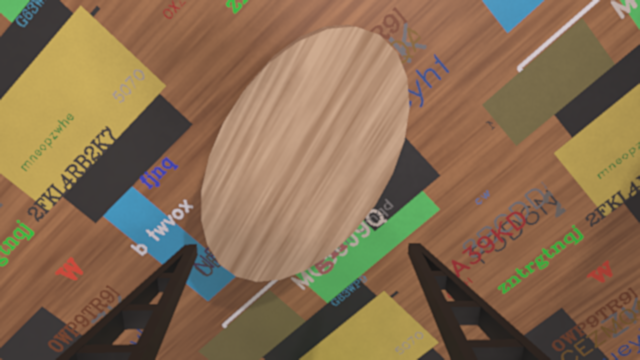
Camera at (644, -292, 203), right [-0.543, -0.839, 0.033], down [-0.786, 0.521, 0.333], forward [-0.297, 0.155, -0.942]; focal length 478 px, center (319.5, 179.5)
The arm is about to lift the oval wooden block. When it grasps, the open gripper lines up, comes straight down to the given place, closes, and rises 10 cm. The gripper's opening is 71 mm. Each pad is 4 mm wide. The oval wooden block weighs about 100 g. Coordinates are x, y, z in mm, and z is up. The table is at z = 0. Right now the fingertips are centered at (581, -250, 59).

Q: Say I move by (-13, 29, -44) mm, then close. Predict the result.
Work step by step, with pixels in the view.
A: Open fingertips: (184, 257) and (345, 256)
Their height above the table: 15 mm
Way in: clear.
The fingers overlap it by 14 mm from their tips.
They only catch its edge, so the first finger pushes it aside.
Answer: A finger catches its edge, and pushes it aside.

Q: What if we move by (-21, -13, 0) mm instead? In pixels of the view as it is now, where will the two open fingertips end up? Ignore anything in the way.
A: (265, 276) and (469, 275)

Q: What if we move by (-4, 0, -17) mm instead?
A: (214, 236) and (403, 235)
